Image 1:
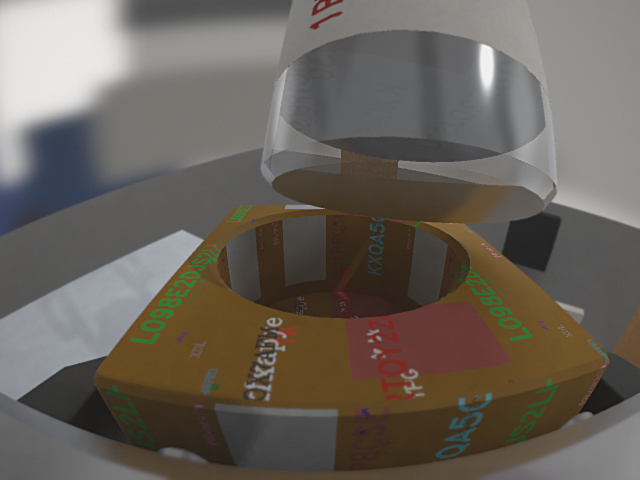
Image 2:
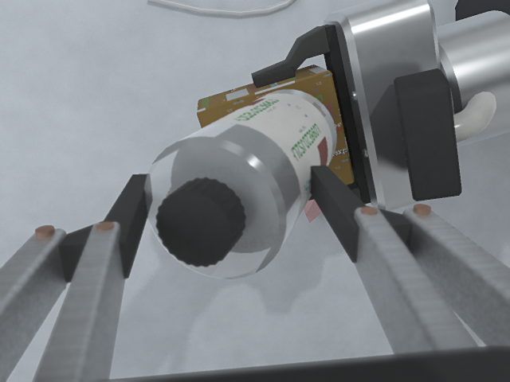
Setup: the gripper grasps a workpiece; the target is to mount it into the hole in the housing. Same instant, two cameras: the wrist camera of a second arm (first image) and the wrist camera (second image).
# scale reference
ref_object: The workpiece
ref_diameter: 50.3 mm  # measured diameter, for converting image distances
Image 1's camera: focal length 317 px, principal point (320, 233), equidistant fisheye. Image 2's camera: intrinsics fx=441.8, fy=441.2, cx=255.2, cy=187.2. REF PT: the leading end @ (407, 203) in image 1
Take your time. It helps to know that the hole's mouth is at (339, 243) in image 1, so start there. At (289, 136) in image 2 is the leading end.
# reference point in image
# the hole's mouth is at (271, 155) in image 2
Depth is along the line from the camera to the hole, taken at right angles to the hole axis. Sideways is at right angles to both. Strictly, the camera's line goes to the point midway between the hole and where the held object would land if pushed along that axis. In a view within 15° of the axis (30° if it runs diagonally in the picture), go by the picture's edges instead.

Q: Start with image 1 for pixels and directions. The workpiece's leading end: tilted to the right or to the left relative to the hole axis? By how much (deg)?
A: left, 2°

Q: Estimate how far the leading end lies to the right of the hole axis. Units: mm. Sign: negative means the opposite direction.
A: 13

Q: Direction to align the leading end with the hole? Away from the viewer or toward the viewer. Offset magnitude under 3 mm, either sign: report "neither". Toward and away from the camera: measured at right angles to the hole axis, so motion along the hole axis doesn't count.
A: away

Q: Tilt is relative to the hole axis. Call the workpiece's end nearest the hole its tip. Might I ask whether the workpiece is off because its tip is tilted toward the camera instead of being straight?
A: Yes
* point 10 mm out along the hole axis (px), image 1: (340, 197)
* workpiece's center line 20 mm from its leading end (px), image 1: (412, 100)
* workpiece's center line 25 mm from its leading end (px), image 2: (277, 148)
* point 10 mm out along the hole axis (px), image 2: (274, 160)
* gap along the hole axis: 12 mm
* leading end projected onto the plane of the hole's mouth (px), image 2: (286, 131)
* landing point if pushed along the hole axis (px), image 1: (401, 265)
